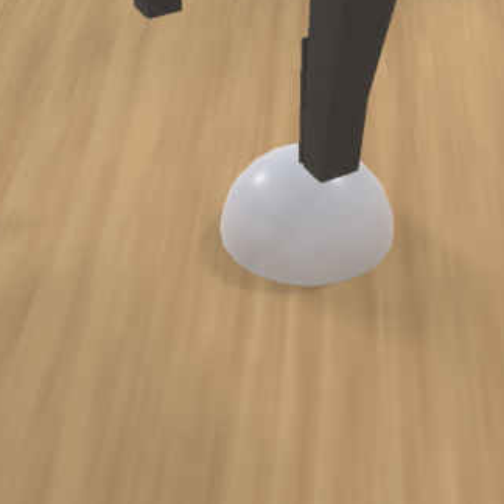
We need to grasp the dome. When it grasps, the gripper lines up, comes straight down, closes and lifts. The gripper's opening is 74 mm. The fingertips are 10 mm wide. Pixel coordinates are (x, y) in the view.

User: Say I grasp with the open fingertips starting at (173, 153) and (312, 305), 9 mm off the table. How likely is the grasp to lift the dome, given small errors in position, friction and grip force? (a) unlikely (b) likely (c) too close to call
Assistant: a
